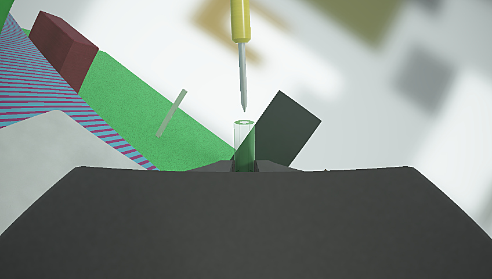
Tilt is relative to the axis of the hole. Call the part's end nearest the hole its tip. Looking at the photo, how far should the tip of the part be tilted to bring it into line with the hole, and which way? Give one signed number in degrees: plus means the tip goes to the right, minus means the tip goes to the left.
-2°
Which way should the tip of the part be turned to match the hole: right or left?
Left
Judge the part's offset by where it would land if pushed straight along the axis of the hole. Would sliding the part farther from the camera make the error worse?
Yes
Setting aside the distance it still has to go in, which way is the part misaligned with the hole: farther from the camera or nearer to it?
Farther
